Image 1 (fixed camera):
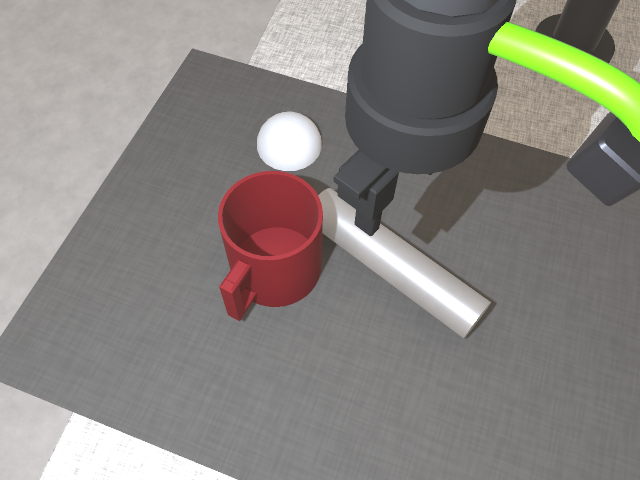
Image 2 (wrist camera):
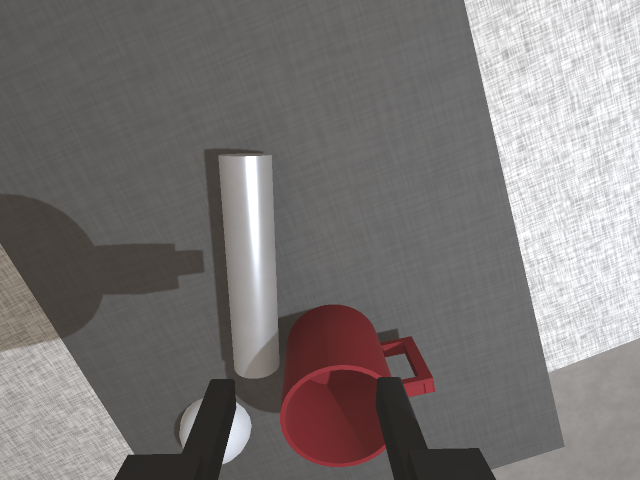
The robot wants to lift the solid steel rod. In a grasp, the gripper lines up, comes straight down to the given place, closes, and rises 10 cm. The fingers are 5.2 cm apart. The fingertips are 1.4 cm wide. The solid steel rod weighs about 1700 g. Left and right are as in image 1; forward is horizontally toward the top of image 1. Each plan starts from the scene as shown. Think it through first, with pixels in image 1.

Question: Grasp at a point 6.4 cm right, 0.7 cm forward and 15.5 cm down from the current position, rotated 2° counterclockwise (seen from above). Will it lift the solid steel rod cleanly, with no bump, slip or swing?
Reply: Open fingertips: [432, 310] and [465, 267]
Their height above the table: 3.2 cm
Way in: clear.
The fingers overlap it by 0.7 cm from their tips.
They meet a corner or a slope.
That's too steep for friction to hold.
Answer: No.

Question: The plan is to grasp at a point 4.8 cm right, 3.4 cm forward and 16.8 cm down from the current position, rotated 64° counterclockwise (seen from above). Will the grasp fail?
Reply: Open fingertips: [412, 243] and [439, 291]
Their height above the table: 2.0 cm
Way in: a finger hits the solid steel rod at [450, 288].
Answer: Yes
